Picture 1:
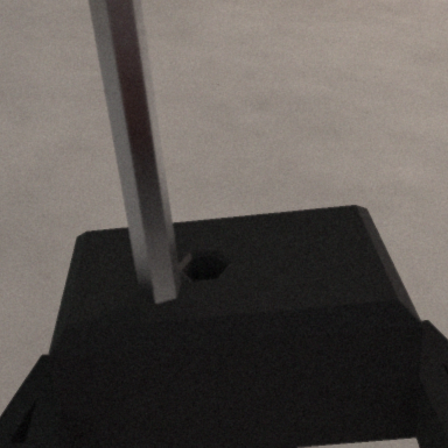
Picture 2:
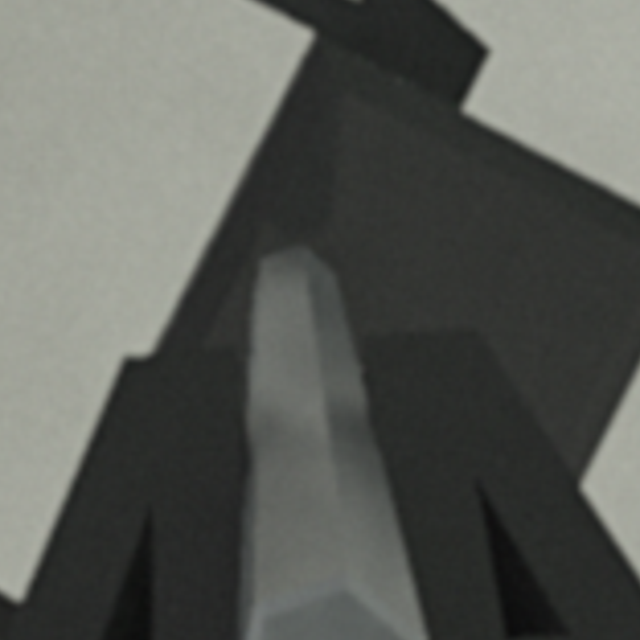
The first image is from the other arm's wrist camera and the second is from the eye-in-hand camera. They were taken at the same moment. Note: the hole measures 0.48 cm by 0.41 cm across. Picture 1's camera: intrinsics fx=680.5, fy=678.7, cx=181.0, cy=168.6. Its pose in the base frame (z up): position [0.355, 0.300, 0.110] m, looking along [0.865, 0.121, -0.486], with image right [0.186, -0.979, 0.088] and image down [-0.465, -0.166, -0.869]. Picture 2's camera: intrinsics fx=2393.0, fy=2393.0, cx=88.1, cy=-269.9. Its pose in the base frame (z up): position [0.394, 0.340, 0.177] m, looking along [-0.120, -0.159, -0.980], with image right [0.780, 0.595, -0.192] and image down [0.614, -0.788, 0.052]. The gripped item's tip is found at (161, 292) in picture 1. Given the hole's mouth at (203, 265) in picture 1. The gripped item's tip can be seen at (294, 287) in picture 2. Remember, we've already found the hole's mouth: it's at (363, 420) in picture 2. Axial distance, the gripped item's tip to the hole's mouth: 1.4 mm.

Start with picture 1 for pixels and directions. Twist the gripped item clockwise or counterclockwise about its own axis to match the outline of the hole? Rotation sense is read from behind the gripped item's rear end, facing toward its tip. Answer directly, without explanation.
Clockwise
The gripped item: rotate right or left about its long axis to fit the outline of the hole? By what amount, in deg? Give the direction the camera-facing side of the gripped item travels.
Left, 17°
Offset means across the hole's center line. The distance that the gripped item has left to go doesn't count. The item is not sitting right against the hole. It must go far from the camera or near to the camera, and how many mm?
Far from the camera, by 5.4 mm.
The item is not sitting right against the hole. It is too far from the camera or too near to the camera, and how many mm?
Too near to the camera, by 5.4 mm.
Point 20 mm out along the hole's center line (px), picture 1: (181, 79)
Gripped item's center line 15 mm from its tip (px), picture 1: (138, 148)
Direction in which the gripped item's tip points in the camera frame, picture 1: [0.11, 0.88, 0.46]
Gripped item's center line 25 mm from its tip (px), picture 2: (302, 369)
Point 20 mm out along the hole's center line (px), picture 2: (384, 512)
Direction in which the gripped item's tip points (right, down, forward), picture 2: [0.07, 0.11, 0.99]
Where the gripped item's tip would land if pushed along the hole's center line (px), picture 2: (293, 283)
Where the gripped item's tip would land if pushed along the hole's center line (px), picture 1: (163, 304)
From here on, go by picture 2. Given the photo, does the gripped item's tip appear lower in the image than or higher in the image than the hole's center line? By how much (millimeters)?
Higher, 6.2 mm
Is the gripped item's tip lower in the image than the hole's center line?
No
